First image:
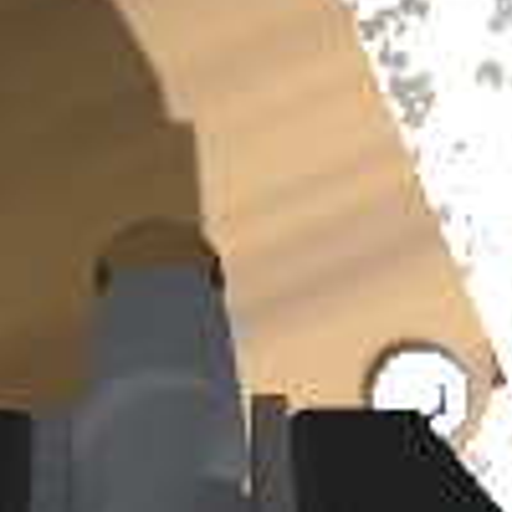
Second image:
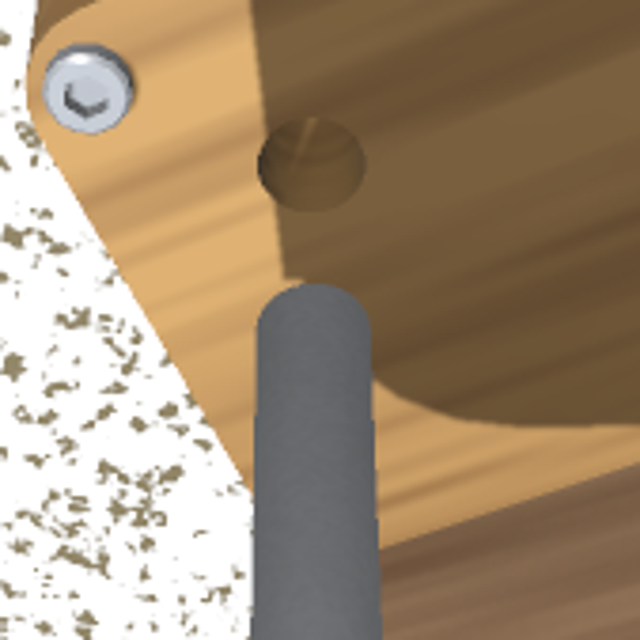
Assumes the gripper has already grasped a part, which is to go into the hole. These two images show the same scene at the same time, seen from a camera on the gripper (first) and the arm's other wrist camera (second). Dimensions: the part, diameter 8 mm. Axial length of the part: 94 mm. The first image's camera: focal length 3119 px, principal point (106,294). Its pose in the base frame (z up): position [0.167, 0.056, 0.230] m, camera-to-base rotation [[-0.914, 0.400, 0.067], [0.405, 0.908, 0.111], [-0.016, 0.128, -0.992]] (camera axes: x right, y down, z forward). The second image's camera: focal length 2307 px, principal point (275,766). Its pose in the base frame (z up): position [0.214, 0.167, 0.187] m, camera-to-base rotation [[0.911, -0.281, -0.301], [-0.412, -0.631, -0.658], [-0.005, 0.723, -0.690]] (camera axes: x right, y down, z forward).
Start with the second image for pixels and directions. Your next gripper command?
It's lined up and straight, so guide it straight in.
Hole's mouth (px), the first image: (159,282)
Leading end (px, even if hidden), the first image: (159,327)
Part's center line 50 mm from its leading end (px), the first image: (160,494)
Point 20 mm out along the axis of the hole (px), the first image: (159,325)
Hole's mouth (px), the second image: (311,166)
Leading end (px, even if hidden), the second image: (313,324)
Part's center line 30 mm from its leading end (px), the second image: (316,613)
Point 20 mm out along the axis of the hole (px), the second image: (312,320)
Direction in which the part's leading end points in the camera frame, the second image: [0.01, -0.72, 0.69]
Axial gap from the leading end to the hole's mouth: 20.6 mm
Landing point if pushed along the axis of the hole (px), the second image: (311,165)
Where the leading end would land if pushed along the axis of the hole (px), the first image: (159,282)
